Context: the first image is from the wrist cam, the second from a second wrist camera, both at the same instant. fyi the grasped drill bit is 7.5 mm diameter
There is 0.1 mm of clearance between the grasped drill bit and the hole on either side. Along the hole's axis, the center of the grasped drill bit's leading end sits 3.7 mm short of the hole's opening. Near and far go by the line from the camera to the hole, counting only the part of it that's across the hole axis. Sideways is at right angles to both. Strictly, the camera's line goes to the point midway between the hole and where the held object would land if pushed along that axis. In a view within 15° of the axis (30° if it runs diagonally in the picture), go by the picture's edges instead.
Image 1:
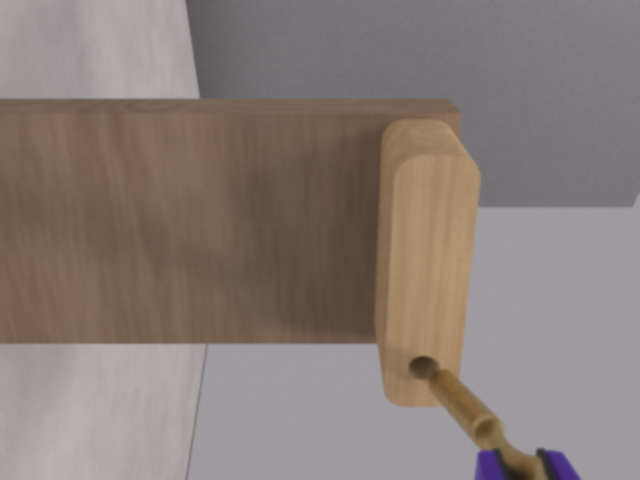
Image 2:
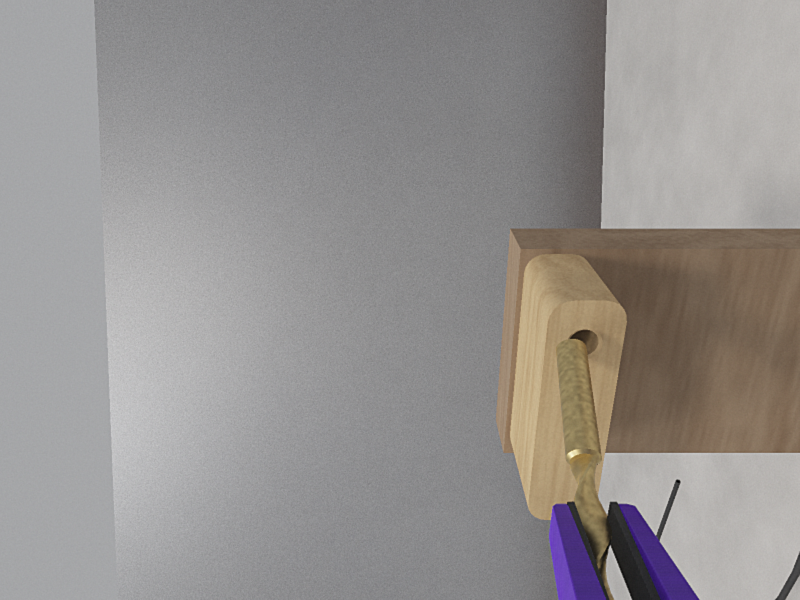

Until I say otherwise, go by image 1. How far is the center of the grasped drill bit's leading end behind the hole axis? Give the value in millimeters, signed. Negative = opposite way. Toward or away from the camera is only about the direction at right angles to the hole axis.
2.4
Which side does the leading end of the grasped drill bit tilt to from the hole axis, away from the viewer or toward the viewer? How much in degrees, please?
Away, 16.1 degrees
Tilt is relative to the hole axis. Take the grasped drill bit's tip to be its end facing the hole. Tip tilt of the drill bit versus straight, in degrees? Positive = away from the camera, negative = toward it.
+16.1°
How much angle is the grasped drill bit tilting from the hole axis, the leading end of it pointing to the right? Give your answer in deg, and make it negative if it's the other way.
-11.3
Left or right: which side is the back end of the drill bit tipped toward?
Right
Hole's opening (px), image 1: x=422, y=369
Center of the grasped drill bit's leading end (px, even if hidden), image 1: x=441, y=382
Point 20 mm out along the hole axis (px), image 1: x=434, y=420
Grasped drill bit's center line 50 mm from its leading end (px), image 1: x=522, y=468
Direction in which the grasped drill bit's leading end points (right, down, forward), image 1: [-0.11, -0.10, 0.99]
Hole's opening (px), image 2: x=584, y=344
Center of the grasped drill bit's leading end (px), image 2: x=570, y=347
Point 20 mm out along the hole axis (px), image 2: x=607, y=386
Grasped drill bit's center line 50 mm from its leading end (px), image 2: x=592, y=536
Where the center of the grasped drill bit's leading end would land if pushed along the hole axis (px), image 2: x=567, y=340
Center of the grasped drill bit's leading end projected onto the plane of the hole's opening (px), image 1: x=439, y=373
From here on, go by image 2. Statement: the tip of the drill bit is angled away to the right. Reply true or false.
true
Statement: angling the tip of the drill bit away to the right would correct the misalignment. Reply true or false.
false
